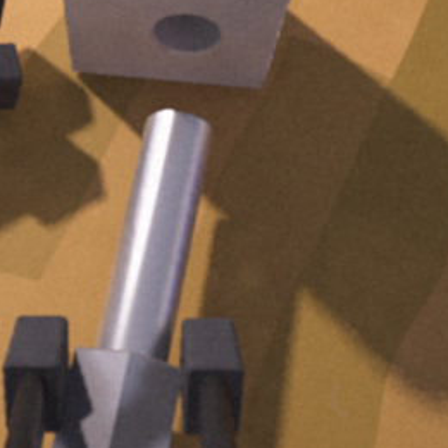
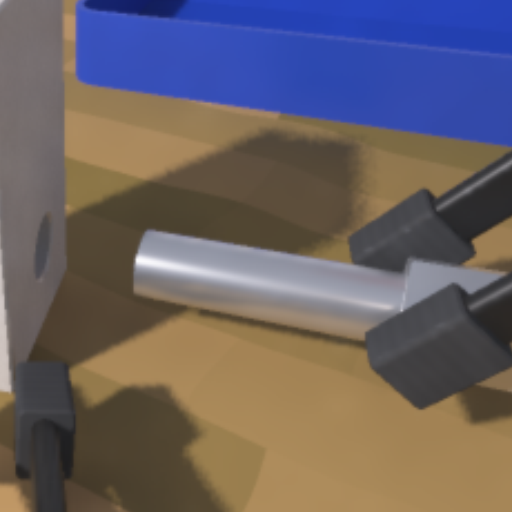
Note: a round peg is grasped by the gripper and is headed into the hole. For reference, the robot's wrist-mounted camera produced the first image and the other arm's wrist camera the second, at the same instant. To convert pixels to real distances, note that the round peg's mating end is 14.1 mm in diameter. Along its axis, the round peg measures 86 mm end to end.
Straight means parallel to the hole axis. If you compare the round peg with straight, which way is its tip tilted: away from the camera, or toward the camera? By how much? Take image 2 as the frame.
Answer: Away from the camera, 6 degrees

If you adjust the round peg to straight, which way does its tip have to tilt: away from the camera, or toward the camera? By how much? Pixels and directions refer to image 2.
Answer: Toward the camera, 6 degrees

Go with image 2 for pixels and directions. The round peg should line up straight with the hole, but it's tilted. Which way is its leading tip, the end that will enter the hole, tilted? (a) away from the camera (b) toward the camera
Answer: a

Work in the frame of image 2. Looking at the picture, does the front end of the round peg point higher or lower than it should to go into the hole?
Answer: higher

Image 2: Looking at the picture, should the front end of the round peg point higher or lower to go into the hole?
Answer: lower
